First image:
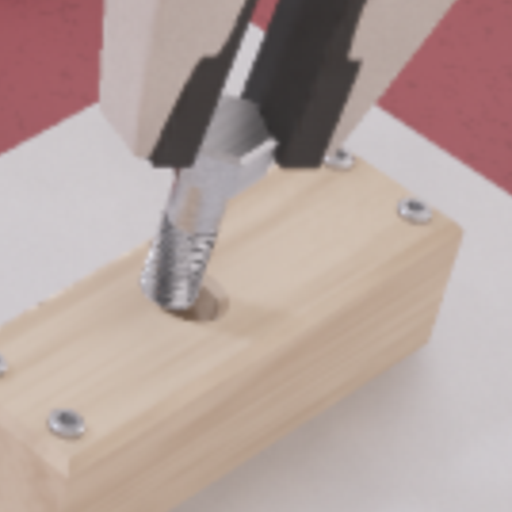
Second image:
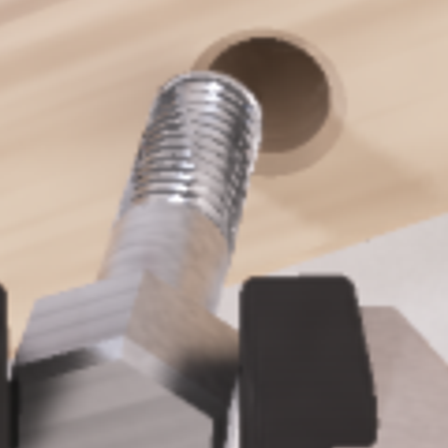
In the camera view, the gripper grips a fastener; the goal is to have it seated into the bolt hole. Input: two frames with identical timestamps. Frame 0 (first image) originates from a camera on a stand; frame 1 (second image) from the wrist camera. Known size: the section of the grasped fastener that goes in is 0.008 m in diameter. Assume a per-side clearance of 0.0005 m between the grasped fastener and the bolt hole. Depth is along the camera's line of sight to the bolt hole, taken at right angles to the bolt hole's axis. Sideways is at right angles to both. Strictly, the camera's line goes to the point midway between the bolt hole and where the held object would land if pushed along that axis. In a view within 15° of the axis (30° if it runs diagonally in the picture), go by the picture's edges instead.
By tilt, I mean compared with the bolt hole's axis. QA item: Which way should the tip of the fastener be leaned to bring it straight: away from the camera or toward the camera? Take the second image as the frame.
The tip should be leaned 8° away from the camera.
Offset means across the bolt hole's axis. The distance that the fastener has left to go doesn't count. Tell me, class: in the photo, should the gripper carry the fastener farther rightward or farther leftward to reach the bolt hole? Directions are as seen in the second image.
It should carry it farther rightward.
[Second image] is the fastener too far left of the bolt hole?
yes
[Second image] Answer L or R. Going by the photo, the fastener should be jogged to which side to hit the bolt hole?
R
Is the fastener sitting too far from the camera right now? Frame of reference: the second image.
Yes
